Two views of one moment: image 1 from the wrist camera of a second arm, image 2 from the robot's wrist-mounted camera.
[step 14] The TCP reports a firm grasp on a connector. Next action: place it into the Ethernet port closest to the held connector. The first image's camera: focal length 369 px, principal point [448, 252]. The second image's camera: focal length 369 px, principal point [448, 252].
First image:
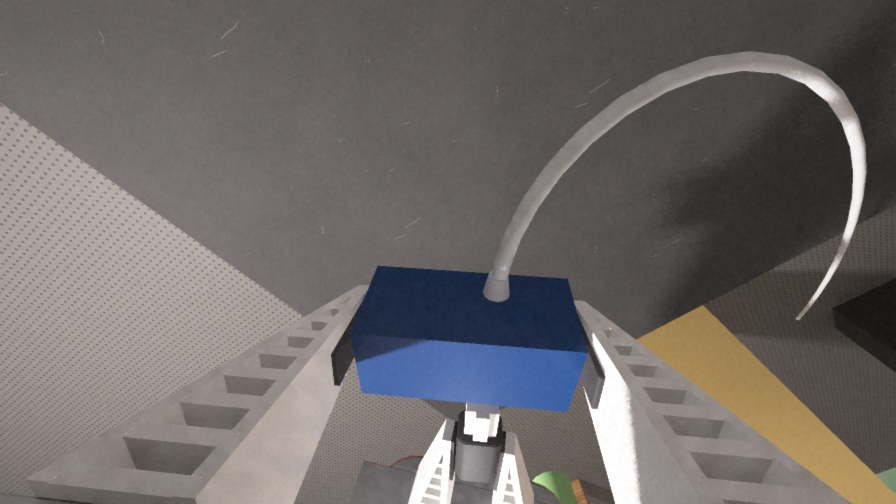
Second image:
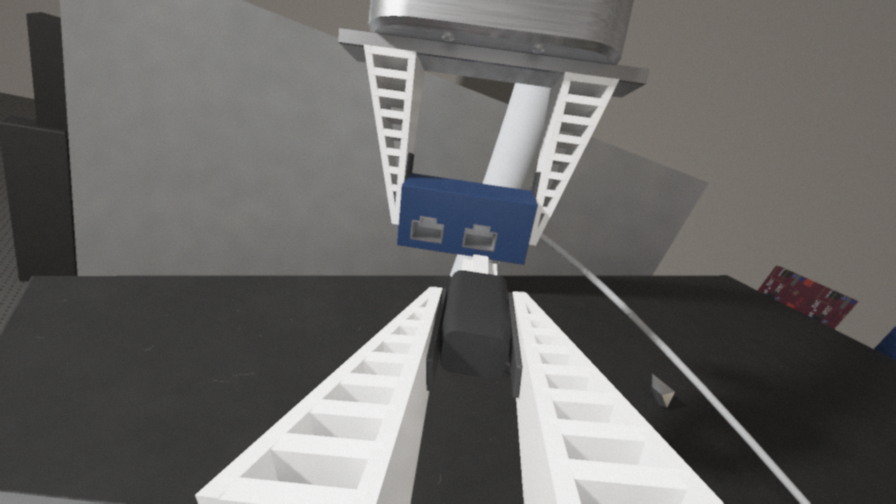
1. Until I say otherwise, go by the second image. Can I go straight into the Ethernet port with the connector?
Yes. It's lined up and straight, so guide it straight in.
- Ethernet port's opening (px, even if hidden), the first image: [489, 351]
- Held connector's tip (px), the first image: [482, 404]
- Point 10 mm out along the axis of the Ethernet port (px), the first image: [486, 371]
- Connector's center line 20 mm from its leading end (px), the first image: [479, 434]
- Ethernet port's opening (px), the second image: [479, 239]
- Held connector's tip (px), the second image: [478, 269]
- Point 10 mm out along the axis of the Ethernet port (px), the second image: [479, 249]
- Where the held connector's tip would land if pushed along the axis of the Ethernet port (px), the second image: [479, 240]
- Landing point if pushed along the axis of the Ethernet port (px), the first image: [489, 351]
